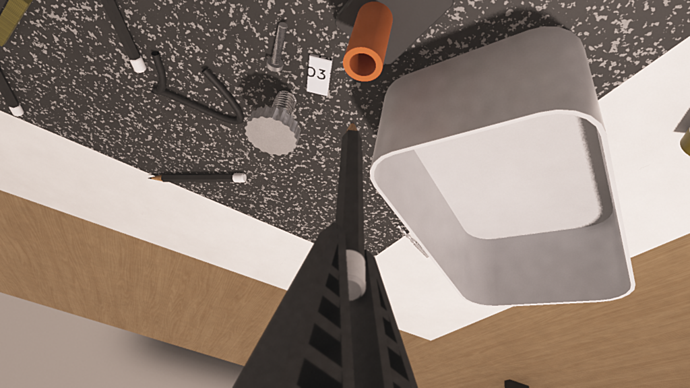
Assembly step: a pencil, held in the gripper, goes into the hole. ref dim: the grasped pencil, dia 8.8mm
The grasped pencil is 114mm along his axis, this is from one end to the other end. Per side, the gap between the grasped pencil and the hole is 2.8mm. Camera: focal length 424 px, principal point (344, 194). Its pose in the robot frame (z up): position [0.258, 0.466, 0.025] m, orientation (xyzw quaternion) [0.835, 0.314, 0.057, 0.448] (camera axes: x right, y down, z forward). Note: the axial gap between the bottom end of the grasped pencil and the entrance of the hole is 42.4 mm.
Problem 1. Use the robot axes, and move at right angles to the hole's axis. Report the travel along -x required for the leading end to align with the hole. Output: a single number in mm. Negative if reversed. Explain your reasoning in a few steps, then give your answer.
Move right ≈ -2.4 mm, along [0.90, 0.43, 0.00]
Move farther from the camera ≈ -1.5 mm, along [0.43, -0.90, 0.00]
x: -2.4 × 0.9 + -1.5 × 0.43 = -2.8 mm
Answer: 2.8
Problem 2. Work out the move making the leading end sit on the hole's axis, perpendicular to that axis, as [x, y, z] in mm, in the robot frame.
[-2.8, 0.3, 0.0]
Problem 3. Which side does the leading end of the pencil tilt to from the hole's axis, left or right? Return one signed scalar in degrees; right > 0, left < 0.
-4
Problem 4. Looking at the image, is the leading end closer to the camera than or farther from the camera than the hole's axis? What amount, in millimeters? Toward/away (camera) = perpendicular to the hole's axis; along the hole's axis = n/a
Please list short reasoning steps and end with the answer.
Leading end at (352, 122), hole at (362, 64)
Gap along the axis ≈ 42.4 mm
Pushed straight in, it lands at (366, 68)
Its miss has a component of 2.3 px farther from the camera
Scale that way ≈ 1.56 px/mm
Offset = 2.3 / 1.56 = 1.5 mm
Answer: 1.5 mm farther
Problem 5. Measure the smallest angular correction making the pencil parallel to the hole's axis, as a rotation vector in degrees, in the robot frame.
[23, 6, 0]
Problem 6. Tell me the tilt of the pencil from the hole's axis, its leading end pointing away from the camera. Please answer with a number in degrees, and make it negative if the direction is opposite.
24
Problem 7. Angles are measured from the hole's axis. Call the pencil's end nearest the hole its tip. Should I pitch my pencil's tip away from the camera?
No.
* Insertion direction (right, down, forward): [0.19, -0.78, 0.59]
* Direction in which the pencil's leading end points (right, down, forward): [0.03, -0.51, 0.86]
